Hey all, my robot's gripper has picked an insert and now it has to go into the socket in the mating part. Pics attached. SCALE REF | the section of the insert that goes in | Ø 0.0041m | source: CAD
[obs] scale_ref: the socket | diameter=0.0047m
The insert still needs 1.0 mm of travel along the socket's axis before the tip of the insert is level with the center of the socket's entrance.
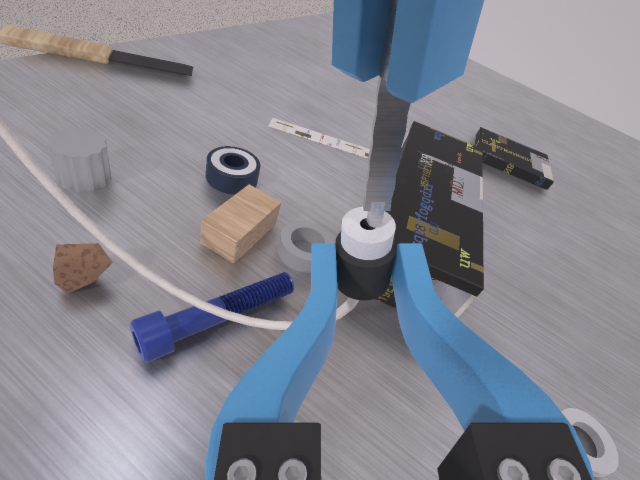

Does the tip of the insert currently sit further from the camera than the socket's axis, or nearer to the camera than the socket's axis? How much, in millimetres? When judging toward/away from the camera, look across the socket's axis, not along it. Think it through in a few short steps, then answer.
Tip at (374, 223), socket at (368, 224)
Gap along the axis ≈ 1.0 mm
Pushed straight in, it lands at (373, 225)
Its miss has a component of 1.2 px nearer to the camera
Scale that way ≈ 2.57 px/mm
Offset = 1.2 / 2.57 = 0.5 mm
So: Nearer, 0.5 mm
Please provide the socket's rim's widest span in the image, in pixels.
18 px
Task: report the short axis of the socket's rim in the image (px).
12 px
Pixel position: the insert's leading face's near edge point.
(373, 227)
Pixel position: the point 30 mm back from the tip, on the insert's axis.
(390, 118)
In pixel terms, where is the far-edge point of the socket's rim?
(369, 218)
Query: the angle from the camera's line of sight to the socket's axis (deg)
47°
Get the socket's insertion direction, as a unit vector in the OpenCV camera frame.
[0.00, 0.69, 0.73]
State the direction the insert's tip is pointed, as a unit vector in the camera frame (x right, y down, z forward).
[-0.01, 0.68, 0.74]
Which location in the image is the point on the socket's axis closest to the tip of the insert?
(368, 221)
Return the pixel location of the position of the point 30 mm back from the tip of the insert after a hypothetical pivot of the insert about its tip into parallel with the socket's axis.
(389, 117)
